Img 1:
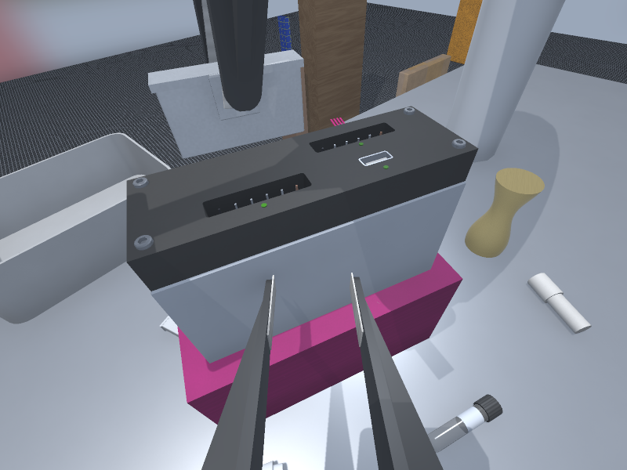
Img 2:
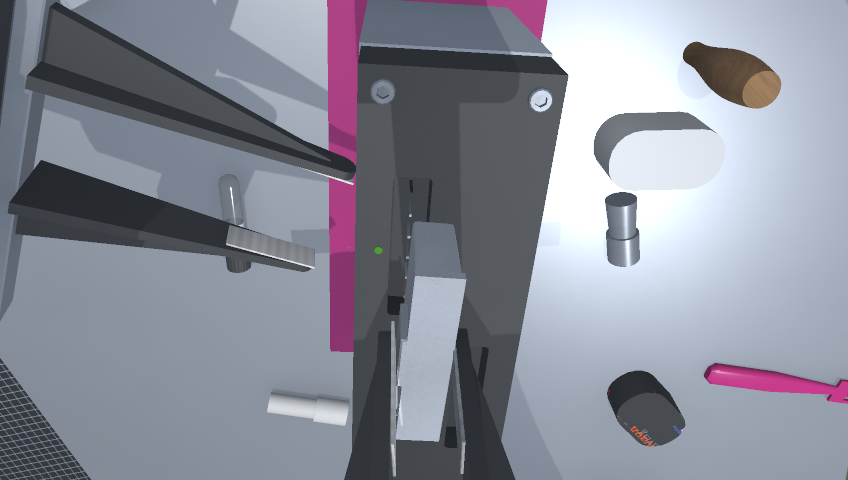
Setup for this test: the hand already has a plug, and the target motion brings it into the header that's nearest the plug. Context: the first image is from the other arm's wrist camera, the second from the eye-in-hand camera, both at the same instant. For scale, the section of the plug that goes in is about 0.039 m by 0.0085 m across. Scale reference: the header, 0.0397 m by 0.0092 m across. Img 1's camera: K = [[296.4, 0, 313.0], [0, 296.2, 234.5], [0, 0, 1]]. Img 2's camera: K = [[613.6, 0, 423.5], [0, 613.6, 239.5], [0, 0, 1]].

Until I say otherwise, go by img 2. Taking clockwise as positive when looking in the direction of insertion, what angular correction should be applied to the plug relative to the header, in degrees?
-2.2°

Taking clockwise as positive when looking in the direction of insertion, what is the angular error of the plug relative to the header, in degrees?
2.2°

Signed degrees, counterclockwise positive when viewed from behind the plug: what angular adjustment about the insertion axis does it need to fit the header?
+2.2

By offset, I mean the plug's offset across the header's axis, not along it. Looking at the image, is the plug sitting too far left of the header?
No

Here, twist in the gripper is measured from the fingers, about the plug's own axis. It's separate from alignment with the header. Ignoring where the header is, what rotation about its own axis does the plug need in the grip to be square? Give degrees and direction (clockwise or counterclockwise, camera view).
6.8° counterclockwise
